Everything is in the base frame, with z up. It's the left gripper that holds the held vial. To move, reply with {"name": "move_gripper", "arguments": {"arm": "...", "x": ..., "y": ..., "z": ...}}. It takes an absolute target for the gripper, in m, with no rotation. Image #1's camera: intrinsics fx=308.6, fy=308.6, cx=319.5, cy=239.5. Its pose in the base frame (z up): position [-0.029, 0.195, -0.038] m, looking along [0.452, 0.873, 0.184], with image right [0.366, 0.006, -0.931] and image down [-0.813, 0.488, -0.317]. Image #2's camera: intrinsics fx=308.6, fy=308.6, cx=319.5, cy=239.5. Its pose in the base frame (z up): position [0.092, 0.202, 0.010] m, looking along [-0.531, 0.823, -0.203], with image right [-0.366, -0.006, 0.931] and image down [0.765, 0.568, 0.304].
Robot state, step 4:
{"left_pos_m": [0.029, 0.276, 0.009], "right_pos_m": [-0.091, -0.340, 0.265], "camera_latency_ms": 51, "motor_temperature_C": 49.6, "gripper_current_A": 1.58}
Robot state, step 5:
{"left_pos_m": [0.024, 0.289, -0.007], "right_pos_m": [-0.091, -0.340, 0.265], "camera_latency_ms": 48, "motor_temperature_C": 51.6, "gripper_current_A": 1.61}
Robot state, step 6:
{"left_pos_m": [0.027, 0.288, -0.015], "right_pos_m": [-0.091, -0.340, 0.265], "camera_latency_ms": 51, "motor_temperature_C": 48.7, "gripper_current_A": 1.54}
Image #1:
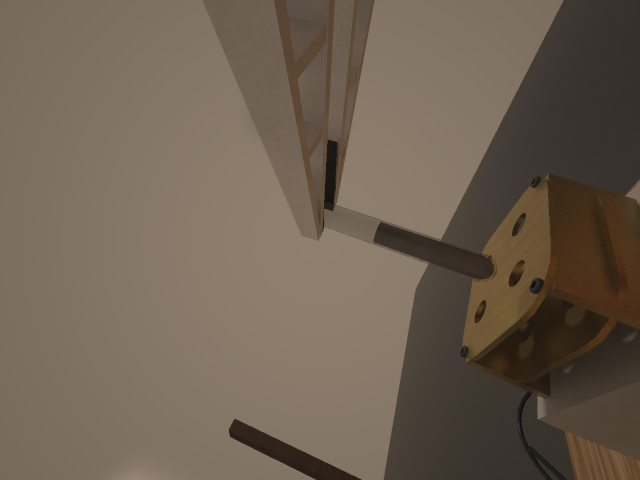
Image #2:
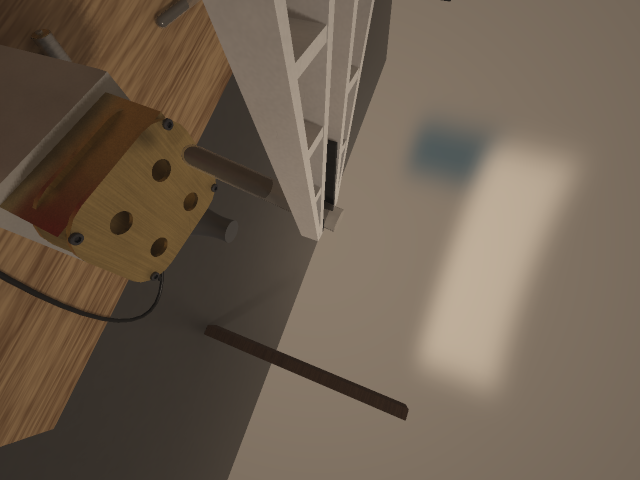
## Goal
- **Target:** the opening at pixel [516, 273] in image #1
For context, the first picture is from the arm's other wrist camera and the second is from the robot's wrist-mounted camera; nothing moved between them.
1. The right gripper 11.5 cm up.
{"name": "move_gripper", "arguments": {"arm": "right", "x": -0.091, "y": -0.340, "z": 0.380}}
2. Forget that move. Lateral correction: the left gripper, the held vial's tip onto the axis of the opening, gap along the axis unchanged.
{"name": "move_gripper", "arguments": {"arm": "left", "x": 0.034, "y": 0.295, "z": -0.016}}
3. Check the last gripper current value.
1.54 A
